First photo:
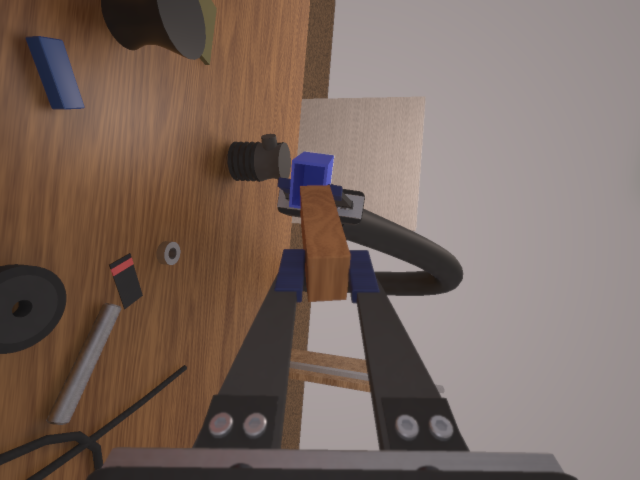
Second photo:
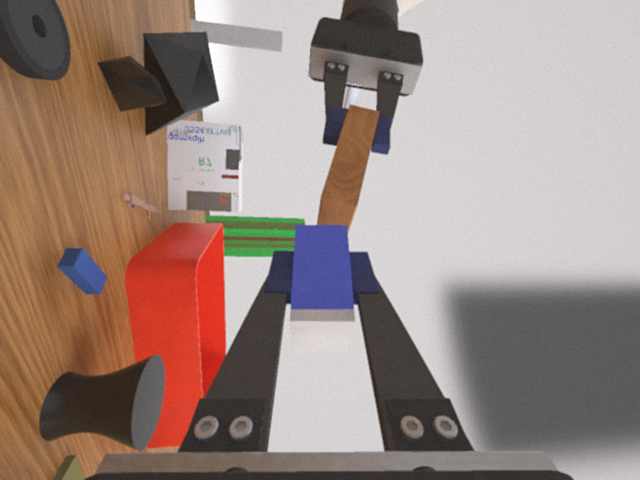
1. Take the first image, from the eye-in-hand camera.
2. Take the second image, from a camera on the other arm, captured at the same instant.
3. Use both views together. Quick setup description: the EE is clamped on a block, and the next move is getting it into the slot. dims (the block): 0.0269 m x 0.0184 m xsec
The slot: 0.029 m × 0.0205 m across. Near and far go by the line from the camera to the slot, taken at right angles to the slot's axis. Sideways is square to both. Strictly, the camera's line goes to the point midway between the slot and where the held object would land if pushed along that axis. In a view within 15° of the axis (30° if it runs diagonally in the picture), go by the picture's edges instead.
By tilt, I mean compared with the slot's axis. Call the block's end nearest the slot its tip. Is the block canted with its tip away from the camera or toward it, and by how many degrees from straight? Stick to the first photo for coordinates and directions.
Tip toward the camera, 3°
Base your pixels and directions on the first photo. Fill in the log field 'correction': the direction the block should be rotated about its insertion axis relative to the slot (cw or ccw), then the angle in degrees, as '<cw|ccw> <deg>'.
cw 5
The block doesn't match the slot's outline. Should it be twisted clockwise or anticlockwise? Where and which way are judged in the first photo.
clockwise
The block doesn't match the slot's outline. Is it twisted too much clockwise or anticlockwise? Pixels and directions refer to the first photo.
anticlockwise
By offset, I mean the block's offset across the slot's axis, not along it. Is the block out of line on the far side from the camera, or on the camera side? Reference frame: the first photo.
On the far side from the camera, 3 mm.
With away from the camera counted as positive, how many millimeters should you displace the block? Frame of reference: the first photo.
-3 mm
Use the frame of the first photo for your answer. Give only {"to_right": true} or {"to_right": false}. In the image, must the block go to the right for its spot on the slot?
{"to_right": false}
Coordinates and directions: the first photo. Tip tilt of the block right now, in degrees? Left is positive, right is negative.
+17°
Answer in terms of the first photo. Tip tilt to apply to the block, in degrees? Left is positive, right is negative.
-17°
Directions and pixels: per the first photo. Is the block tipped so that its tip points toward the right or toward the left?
Its tip points toward the left.
